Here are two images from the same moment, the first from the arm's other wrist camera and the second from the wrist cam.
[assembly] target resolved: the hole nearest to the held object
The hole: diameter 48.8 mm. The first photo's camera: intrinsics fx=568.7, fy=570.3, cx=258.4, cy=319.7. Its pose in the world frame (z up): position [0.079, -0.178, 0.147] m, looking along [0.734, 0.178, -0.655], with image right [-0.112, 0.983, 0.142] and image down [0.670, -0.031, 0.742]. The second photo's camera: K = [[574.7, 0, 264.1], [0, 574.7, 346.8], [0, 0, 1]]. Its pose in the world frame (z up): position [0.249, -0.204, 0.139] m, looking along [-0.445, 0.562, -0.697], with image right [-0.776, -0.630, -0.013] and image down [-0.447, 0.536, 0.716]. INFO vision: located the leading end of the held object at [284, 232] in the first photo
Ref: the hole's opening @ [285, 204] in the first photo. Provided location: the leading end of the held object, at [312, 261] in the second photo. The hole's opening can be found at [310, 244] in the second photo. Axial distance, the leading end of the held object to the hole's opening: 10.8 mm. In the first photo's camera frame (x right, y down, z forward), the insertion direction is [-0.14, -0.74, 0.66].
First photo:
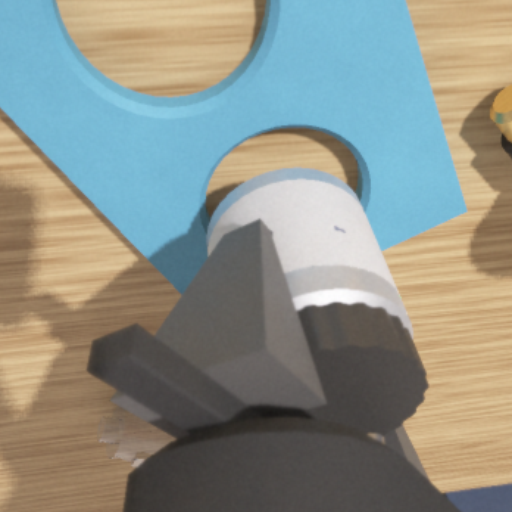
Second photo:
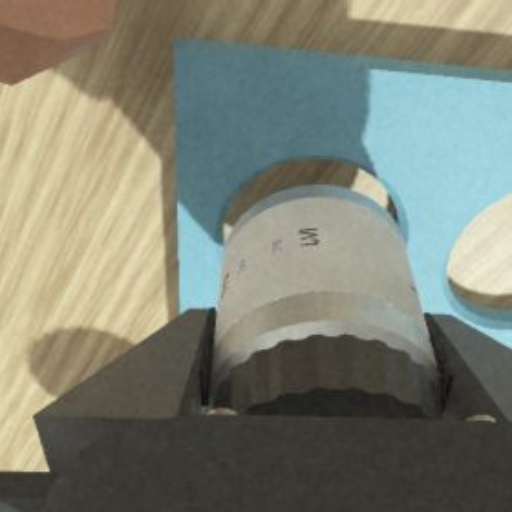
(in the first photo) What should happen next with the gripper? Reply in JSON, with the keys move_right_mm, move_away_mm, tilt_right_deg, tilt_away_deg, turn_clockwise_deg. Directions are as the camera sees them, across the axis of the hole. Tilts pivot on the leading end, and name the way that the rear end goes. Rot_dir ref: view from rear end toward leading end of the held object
{"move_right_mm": 2.5, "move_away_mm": -1.0, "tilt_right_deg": 0, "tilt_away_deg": 0, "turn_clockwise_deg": 0}
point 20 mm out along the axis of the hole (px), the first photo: [298, 247]
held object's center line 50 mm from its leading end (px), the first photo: [321, 368]
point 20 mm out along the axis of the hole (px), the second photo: [314, 292]
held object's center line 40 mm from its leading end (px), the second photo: [321, 377]
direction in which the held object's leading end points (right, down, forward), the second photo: [0.01, -0.72, 0.70]
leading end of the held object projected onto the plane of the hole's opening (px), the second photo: [310, 236]
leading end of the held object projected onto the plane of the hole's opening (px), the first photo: [278, 209]
